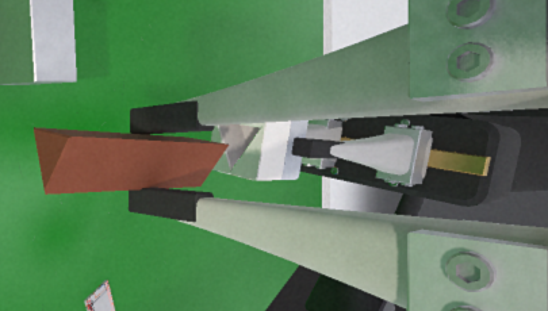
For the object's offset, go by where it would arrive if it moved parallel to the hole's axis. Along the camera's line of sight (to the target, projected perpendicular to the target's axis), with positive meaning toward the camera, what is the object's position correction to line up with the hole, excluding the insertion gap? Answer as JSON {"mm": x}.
{"mm": -8}

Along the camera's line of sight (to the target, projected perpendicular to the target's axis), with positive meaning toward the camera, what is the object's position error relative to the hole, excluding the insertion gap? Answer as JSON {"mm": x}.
{"mm": 8}

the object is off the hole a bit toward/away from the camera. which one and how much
toward, 8 mm

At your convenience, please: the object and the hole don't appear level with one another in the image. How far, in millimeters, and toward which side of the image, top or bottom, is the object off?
Toward the bottom, 7 mm

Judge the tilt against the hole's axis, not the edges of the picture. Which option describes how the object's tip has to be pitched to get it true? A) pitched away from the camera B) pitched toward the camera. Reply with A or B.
B
